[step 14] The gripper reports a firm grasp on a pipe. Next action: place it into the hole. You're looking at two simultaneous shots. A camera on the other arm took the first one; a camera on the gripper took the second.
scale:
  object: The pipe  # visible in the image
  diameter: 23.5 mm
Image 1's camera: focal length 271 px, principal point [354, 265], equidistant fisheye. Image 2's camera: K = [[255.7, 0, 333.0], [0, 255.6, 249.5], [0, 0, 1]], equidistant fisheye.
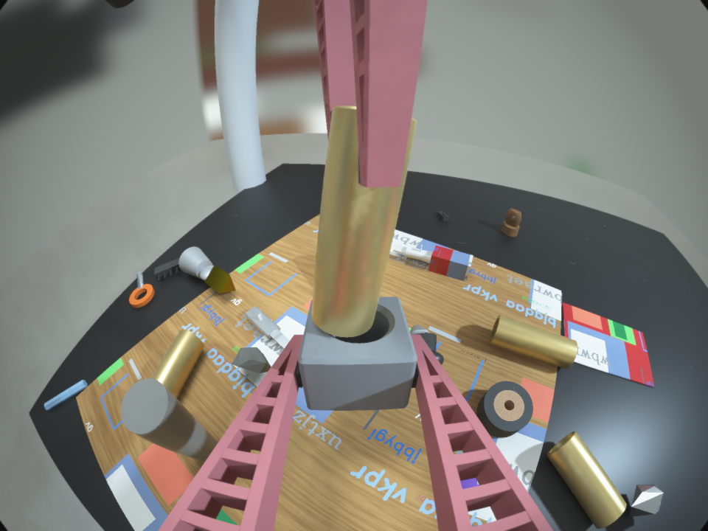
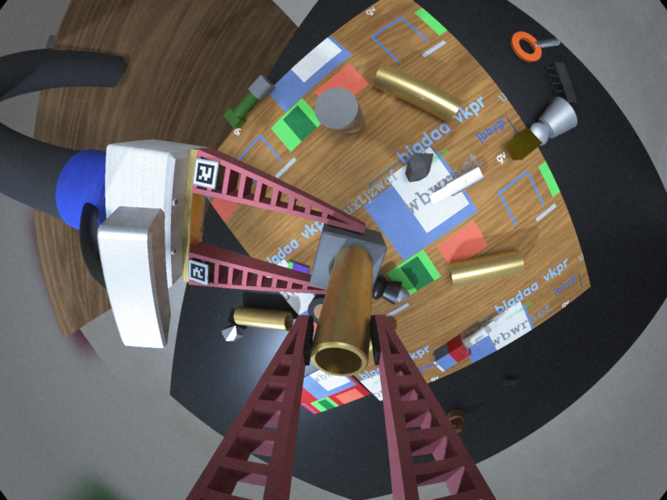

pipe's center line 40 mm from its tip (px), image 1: [358, 213]
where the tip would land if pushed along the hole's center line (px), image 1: [342, 319]
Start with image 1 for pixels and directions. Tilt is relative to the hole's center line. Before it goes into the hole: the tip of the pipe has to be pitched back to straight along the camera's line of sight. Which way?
Toward the lens
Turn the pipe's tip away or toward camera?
toward
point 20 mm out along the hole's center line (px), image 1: [358, 272]
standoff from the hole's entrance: 2.2 mm
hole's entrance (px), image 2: [351, 269]
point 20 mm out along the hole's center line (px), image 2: [352, 286]
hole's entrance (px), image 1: [358, 319]
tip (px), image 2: [353, 263]
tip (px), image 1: [342, 315]
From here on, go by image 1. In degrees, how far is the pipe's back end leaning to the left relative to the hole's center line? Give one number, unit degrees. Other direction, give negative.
-8
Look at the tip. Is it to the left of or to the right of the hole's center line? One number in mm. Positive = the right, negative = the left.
-5.9
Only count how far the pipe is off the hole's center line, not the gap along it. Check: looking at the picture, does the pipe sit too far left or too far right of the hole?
Too far left
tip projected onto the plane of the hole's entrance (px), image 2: [353, 261]
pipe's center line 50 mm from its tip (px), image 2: [344, 323]
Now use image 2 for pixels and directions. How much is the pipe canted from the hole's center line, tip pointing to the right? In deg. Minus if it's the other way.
+8
